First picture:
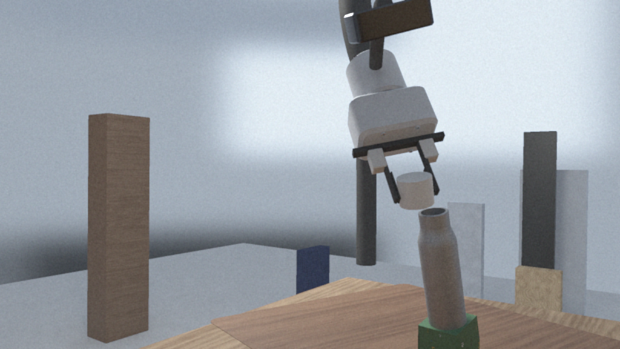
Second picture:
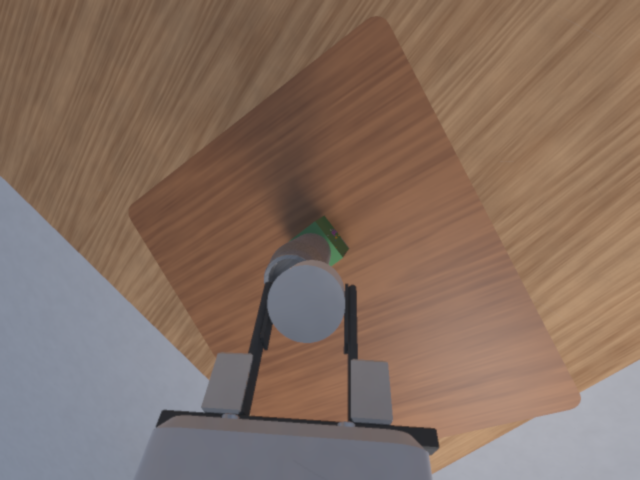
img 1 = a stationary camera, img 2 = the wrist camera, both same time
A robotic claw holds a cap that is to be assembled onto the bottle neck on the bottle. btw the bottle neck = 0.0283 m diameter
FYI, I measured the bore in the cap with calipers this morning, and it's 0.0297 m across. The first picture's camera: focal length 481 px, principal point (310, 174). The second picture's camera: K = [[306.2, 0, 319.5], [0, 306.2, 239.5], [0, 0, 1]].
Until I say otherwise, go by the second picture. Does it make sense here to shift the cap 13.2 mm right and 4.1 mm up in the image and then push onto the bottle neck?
Not yet. That move goes the wrong way. Tilt the cap's tail end 4° down in the image, pivoting on its leading end. Shift the cap 13.2 mm left and 4.1 mm up in the image. Then guide it straight on.
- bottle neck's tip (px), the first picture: (433, 211)
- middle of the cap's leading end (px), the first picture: (416, 203)
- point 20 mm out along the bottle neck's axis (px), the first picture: (430, 191)
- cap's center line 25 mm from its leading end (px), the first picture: (414, 178)
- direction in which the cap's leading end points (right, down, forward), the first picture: [0.16, 0.95, 0.26]
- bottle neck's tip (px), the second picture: (289, 279)
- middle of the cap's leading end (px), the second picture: (312, 292)
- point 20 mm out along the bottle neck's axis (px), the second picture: (282, 288)
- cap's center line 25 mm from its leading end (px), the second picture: (306, 303)
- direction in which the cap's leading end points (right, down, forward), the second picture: [0.07, -0.01, 1.00]
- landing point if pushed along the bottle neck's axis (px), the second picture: (313, 287)
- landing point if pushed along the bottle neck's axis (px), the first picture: (418, 213)
